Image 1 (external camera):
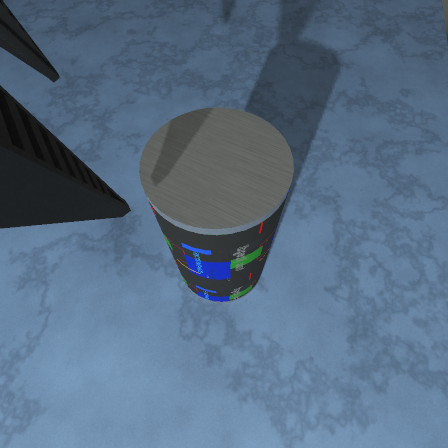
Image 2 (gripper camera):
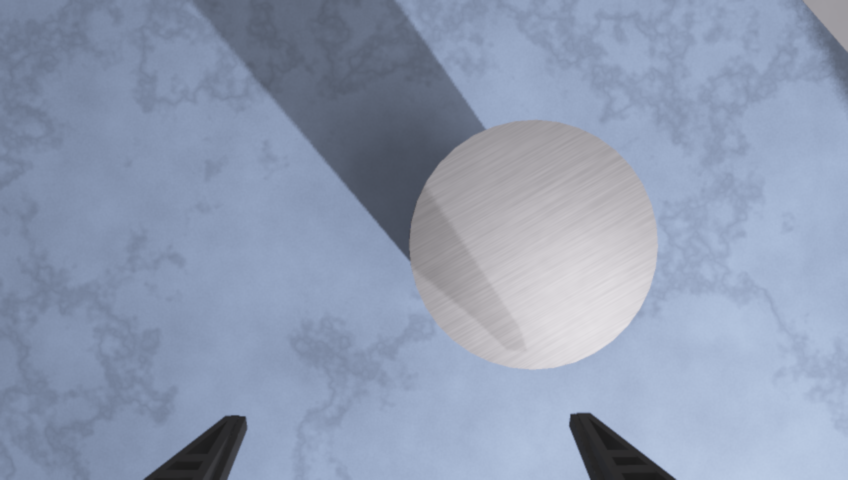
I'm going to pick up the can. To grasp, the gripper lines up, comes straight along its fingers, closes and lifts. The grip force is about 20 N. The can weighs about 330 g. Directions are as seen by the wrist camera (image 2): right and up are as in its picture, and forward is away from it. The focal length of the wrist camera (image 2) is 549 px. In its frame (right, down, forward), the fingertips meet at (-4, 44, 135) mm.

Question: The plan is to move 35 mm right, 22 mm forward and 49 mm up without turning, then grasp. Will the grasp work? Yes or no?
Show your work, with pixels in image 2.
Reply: Open fingertips: (393, 224) and (669, 224)
Their height above the table: 110 mm
Way in: clear.
The fingers overlap it by 13 mm from their tips.
Width at the pads: 65 mm
Once gripped, the pads press on it head-on.
Weight: about 330 g
Center of mass: (497, 239)
The pads can hold that.
Answer: Yes

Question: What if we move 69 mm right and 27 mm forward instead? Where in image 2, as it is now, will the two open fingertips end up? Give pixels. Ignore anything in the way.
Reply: (513, 391) and (778, 389)

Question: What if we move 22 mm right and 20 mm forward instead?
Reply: (348, 397) and (626, 395)

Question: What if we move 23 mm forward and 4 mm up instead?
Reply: (272, 380) and (548, 378)

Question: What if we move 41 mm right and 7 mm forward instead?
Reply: (415, 412) and (718, 409)
